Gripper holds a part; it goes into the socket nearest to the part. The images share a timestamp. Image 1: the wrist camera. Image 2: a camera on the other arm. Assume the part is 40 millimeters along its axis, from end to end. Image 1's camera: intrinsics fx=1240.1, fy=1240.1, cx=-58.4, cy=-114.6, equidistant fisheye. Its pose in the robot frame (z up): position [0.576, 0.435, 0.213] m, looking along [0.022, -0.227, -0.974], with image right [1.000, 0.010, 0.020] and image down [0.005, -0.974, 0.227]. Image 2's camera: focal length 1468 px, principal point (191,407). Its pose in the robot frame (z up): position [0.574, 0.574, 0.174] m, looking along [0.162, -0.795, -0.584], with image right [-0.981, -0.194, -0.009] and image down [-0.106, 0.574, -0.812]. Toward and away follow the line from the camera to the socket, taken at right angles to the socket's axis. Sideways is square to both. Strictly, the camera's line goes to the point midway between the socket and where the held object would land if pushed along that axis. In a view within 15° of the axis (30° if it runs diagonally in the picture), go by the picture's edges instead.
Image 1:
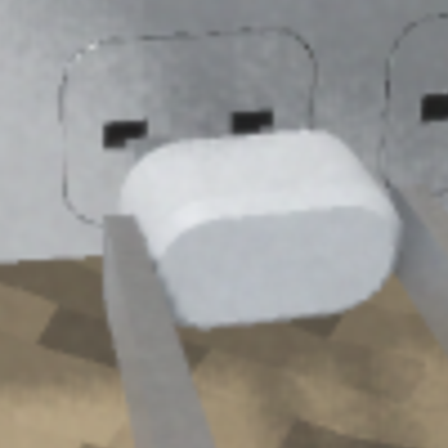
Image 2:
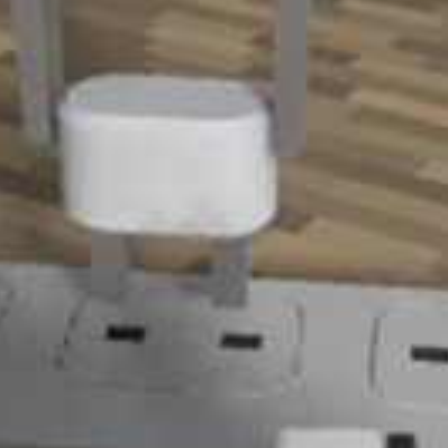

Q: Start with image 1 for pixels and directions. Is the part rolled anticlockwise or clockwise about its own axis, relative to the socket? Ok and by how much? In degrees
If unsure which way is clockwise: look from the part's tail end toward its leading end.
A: 0.0°

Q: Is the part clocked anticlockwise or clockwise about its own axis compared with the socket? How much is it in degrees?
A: 0.0°
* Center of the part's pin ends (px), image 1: (212,142)
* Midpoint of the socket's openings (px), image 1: (189,130)
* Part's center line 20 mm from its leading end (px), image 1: (241,197)
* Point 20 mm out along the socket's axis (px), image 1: (215,183)
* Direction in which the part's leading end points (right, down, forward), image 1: [-0.02, -0.23, 0.97]
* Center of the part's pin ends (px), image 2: (171,301)
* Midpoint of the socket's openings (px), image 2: (183,337)
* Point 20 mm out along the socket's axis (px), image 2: (182,244)
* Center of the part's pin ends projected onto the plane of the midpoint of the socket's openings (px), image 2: (171,341)
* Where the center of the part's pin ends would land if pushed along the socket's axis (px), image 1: (201,120)
